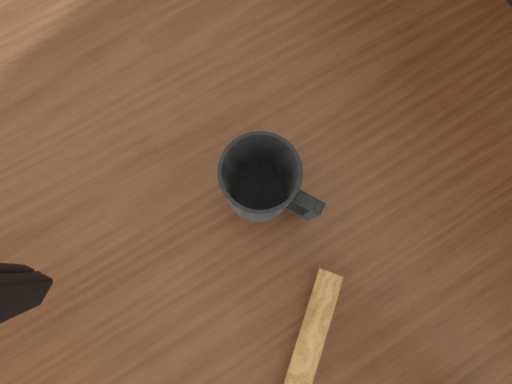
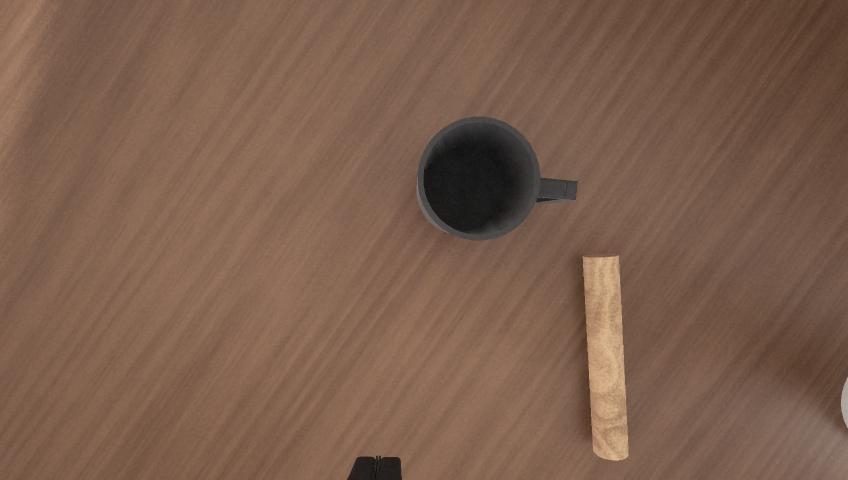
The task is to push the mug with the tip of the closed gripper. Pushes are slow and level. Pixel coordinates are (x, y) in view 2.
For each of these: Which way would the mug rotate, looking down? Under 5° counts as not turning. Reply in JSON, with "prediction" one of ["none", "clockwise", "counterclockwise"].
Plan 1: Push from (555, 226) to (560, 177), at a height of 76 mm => {"prediction": "counterclockwise"}
